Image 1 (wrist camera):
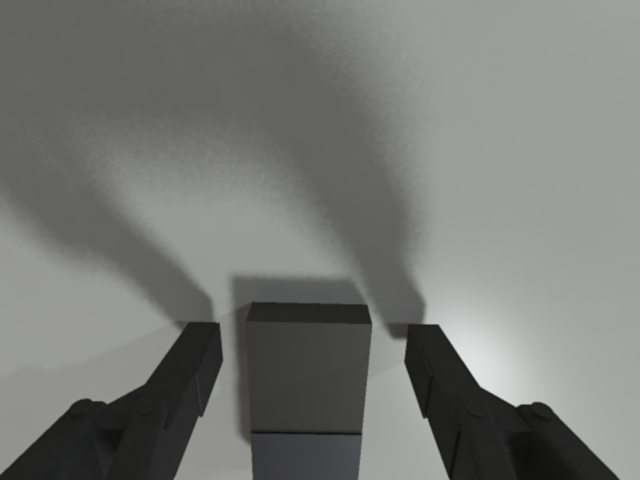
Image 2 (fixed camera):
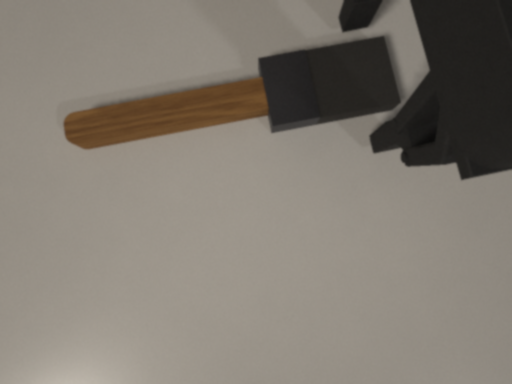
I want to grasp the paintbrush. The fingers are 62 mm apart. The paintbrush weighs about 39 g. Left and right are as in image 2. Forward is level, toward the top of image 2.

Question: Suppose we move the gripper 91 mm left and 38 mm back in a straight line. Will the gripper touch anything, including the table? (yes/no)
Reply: yes
